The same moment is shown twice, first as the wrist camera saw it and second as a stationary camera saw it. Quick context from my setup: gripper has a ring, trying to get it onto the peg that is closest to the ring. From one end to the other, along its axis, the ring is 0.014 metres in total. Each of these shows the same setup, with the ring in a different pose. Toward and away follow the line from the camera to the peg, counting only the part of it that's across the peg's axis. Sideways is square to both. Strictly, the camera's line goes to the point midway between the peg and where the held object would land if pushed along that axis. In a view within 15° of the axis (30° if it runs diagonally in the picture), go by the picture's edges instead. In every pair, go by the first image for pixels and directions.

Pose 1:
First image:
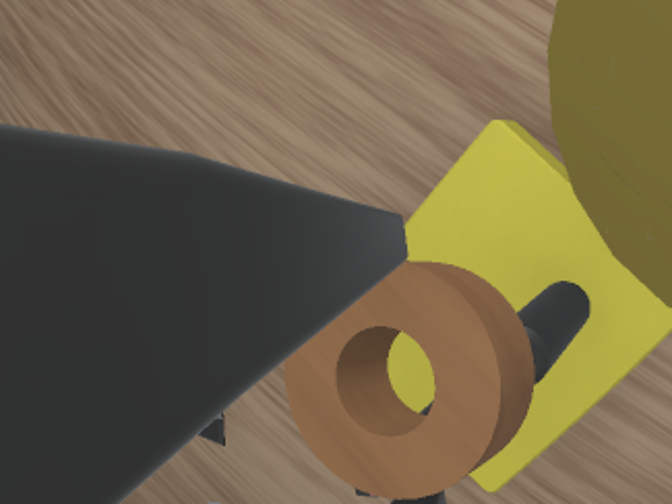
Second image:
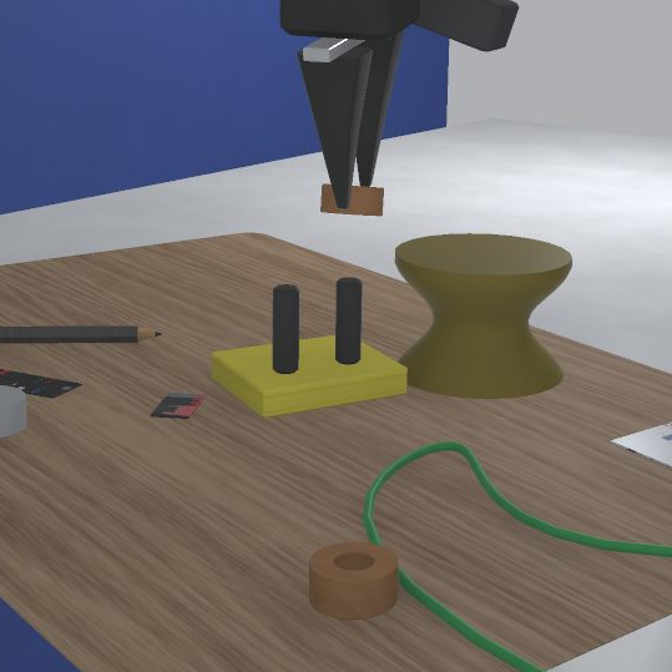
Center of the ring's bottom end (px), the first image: [431, 368]

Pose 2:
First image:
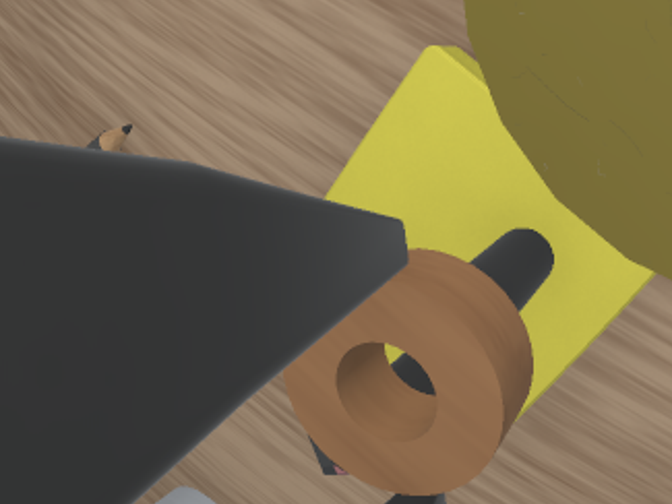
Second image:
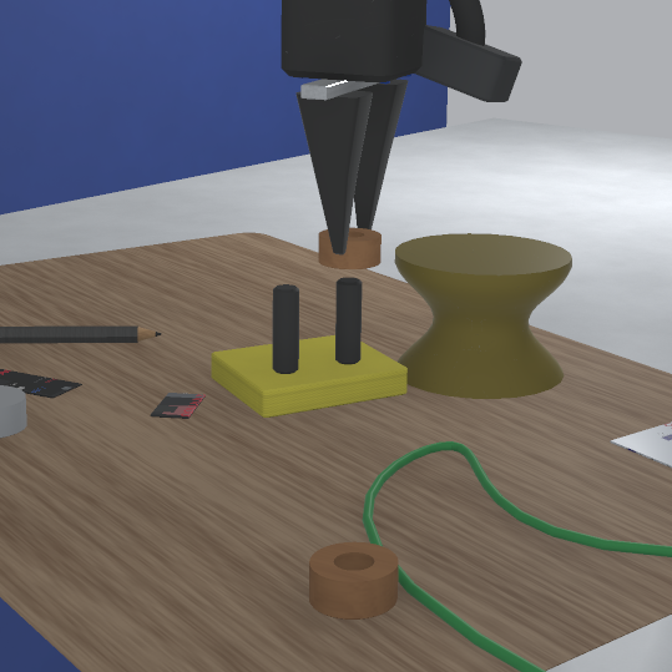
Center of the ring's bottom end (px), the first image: [428, 351]

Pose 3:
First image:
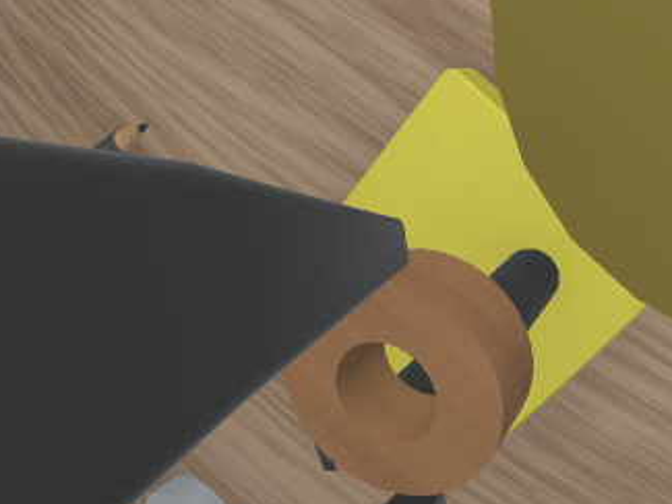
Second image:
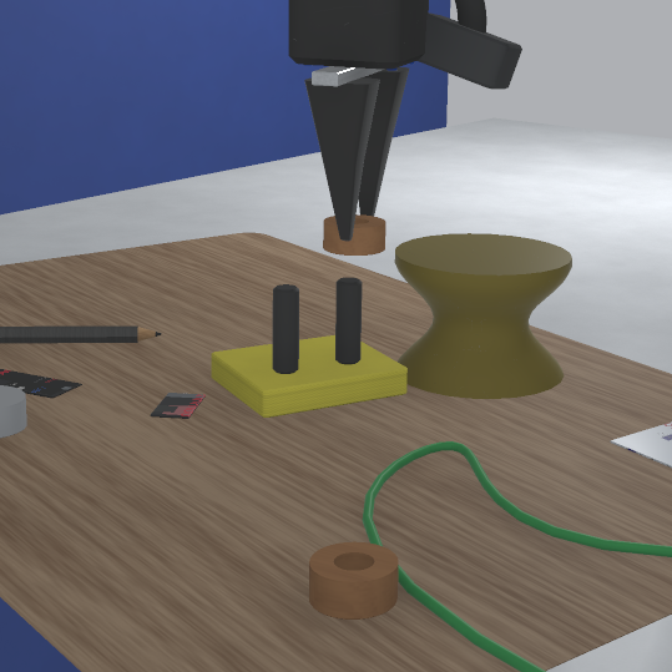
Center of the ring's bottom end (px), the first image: [428, 351]
